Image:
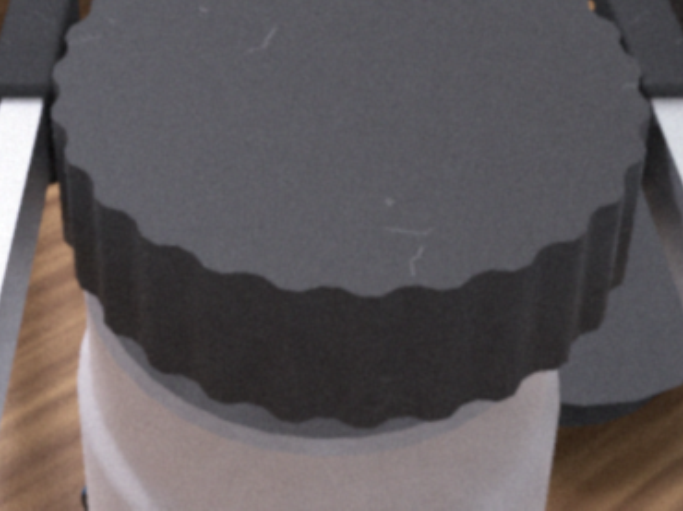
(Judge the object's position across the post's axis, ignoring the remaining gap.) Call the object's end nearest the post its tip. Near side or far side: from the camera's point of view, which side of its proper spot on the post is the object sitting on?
Near side
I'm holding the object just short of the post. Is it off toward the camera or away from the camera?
It's off toward the camera.
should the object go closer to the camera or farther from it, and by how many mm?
farther from the camera, 1.9 mm
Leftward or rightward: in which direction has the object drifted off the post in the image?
Rightward
